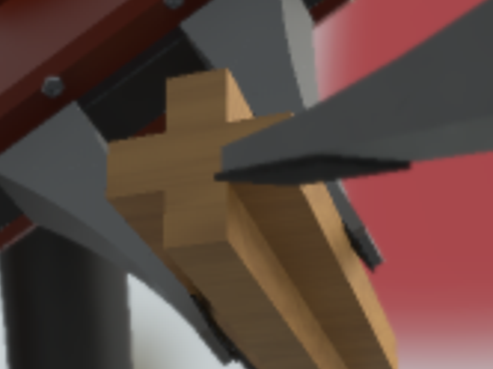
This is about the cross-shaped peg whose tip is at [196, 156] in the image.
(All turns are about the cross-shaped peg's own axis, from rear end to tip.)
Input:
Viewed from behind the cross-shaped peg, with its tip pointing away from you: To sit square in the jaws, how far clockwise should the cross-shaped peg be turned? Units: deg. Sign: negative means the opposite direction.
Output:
31
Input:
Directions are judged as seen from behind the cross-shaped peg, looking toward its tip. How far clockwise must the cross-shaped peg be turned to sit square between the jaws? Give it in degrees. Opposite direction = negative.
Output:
31
